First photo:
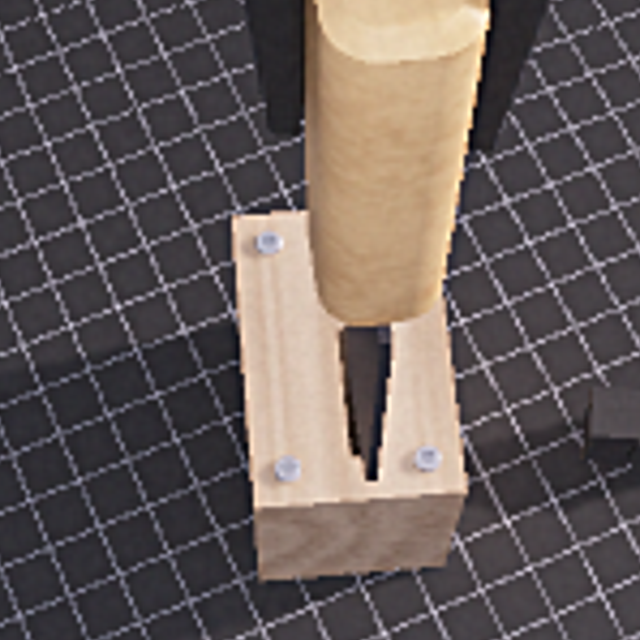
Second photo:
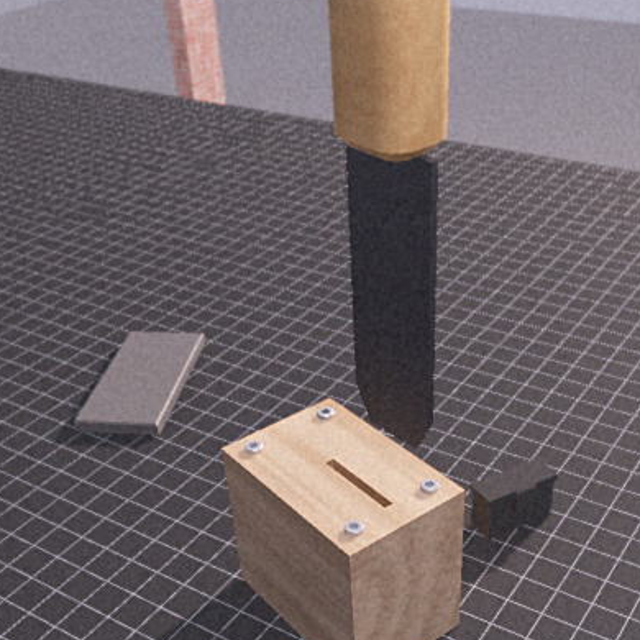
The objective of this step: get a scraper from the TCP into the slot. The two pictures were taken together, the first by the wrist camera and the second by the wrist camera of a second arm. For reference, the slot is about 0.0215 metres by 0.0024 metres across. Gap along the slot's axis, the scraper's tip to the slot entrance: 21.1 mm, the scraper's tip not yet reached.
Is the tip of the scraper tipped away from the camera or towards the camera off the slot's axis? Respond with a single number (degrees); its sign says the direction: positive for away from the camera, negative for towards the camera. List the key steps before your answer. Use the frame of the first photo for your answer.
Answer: Tip at (359, 428)
50 mm back along its center line: (370, 287)
If it were straight, that would be at (375, 279)
The difference has a component of 8.1 px towards the camera
At about 7.97 px/mm, that's 8.1 / 7.97 = 1.0 mm
Its upper end leans asin(1.0 / 50) = 1° that way, so its tip points away from the camera
So: 1
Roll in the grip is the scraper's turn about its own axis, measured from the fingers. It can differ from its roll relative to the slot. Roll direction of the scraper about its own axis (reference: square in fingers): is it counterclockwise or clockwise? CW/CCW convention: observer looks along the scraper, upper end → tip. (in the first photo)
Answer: Counterclockwise
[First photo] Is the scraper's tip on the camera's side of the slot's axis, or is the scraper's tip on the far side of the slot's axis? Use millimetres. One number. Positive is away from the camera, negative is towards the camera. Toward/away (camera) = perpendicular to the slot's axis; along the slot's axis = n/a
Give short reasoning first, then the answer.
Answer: The first photo: tip at (359, 428), slot at (351, 391)
The second photo: tip at (393, 434), slot at (358, 482)
Let g be the gap along the axis, d the offset away from the first photo's camera, and s the offset to the right in the first photo
s ≈ 1.7 mm
In the first photo it looks -5.1 mm out along the axis: 0.36 g + 0.93 d - 0.01 s = -5.1
In the second photo it looks 9.4 mm out along the axis: 0.78 g + 0.56 d + 0.28 s = 9.4
Solving: g = 21.3 mm, d = -13.7 mm
So: -13.7
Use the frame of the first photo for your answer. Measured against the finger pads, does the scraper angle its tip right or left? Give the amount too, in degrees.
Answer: 0°
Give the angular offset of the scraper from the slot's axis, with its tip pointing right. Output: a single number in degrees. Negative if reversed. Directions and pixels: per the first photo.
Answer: 1
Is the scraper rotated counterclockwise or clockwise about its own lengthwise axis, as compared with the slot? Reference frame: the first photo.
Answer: Counterclockwise
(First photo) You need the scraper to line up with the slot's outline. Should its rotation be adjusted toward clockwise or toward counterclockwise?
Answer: It should be adjusted toward clockwise.
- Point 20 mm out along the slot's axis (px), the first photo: (355, 341)
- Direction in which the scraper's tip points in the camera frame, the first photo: [-0.03, 0.35, 0.94]
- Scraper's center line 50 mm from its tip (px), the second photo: (390, 194)
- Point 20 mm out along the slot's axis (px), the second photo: (354, 408)
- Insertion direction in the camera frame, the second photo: [0.04, 0.79, 0.62]
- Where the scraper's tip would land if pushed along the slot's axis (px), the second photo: (395, 514)
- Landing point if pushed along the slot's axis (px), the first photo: (354, 475)
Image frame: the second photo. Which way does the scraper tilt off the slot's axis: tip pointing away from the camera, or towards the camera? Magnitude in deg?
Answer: Away, 1°
